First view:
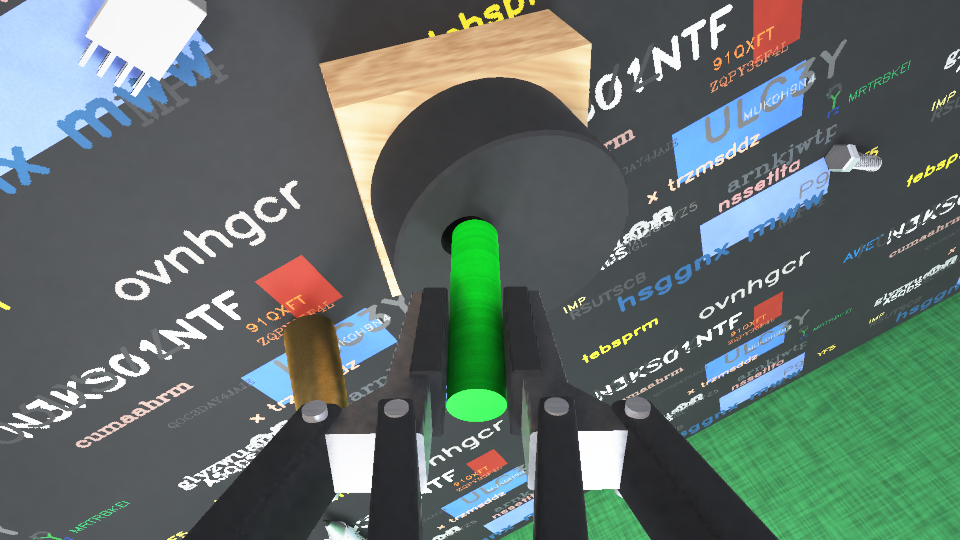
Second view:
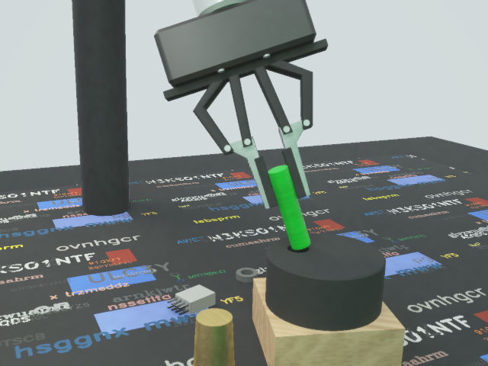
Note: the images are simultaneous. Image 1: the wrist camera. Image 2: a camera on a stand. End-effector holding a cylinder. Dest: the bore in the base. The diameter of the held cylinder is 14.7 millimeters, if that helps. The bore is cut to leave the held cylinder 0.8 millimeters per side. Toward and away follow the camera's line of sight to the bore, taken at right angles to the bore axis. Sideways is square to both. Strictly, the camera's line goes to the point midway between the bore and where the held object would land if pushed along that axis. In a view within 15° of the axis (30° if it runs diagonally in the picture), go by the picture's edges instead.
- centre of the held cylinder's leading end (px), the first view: (474, 237)
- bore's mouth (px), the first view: (465, 236)
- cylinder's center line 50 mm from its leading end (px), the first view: (476, 366)
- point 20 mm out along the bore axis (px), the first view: (486, 277)
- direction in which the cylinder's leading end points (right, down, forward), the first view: [-0.01, -0.70, 0.71]
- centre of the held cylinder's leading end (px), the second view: (301, 244)
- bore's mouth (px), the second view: (298, 248)
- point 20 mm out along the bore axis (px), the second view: (299, 223)
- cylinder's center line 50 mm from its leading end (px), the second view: (282, 183)
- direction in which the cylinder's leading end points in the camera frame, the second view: [0.30, 0.91, 0.28]
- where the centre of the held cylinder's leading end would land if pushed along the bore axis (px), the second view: (301, 248)
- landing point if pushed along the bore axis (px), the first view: (472, 232)

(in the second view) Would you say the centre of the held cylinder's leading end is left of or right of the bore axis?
right

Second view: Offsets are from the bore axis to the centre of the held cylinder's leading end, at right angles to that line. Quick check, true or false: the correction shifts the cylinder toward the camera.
True

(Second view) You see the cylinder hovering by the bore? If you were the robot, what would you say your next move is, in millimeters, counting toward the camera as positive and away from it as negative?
+1.4 mm

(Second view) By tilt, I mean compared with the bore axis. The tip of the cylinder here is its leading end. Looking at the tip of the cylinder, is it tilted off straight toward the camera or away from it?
Away

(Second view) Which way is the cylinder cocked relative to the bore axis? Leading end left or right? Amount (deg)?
right, 18°

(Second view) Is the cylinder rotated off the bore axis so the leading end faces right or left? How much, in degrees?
right, 18°
